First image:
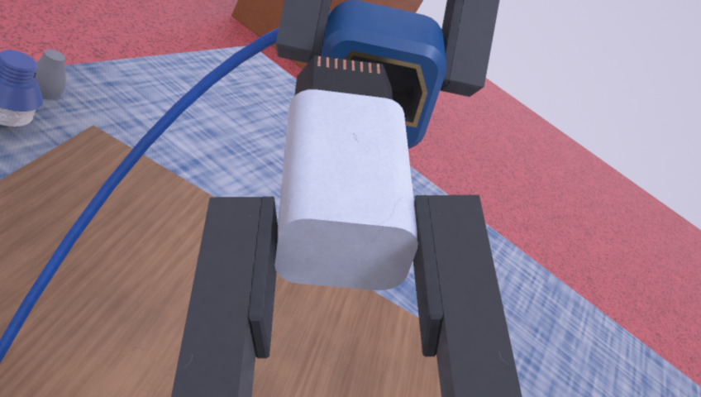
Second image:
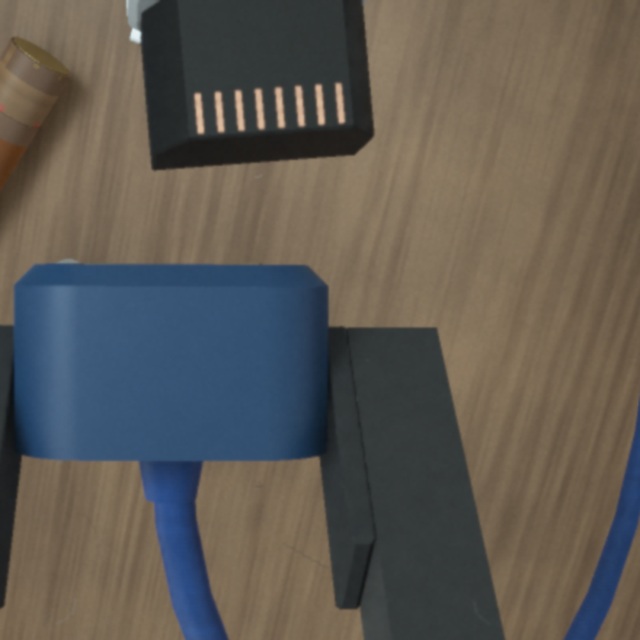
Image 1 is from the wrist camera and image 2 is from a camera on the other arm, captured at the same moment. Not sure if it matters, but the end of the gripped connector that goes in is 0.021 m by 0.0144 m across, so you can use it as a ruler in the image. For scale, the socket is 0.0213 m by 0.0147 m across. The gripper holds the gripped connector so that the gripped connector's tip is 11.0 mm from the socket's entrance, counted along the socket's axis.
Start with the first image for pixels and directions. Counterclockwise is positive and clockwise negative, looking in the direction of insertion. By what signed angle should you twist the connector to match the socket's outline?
-2°
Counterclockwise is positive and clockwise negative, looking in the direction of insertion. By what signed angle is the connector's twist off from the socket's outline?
+2°
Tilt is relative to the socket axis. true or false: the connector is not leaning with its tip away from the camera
true
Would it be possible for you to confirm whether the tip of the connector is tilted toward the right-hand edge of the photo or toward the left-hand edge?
It is tilted toward the left-hand edge.
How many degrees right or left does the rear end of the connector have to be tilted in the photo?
4° left.
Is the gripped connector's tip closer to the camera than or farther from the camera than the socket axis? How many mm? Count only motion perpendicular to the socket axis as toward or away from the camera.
closer, 6.2 mm
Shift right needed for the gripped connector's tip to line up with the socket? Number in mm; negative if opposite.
7.9
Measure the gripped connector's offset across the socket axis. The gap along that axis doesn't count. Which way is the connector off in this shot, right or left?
It's off to the left.
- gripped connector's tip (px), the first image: (343,86)
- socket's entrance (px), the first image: (377,88)
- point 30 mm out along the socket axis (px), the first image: (374,164)
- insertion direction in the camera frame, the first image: [0.06, -0.64, 0.76]
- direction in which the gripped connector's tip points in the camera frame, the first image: [-0.01, -0.72, 0.70]
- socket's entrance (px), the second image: (171,265)
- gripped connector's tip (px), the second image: (262,149)
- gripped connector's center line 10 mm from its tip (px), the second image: (253,45)
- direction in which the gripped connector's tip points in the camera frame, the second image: [0.09, 1.00, -0.02]
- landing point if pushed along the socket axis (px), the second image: (261,265)
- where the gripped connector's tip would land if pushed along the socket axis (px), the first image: (346,62)
